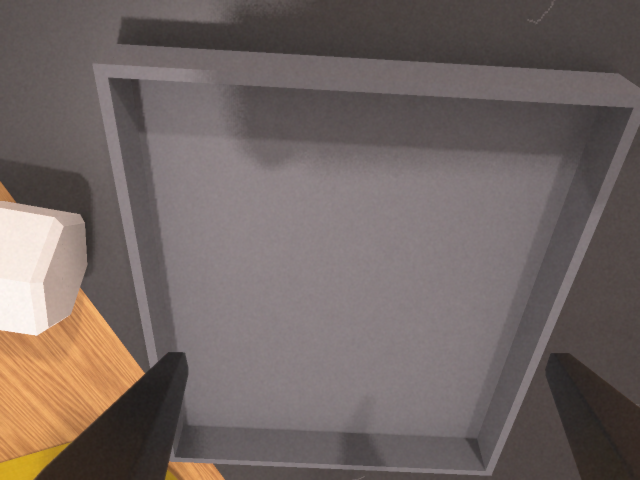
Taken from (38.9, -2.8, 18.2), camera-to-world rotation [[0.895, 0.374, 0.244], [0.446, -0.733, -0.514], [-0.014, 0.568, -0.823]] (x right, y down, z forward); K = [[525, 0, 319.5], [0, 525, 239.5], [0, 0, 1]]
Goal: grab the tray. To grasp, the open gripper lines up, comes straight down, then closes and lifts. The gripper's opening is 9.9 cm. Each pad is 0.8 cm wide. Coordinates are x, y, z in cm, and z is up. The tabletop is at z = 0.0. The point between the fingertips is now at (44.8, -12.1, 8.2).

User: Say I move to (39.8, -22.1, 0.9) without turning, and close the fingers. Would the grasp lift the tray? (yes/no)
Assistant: yes

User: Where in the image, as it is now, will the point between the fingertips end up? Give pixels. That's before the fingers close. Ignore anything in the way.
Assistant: (157, 341)

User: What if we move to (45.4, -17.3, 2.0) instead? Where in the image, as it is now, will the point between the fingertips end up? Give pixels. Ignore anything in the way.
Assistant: (309, 329)
